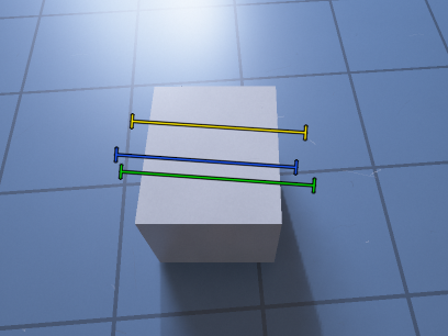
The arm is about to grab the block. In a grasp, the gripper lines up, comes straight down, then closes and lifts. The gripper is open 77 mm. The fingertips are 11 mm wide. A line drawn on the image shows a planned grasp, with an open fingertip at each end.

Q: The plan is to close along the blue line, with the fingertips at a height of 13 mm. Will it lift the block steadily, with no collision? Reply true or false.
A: true
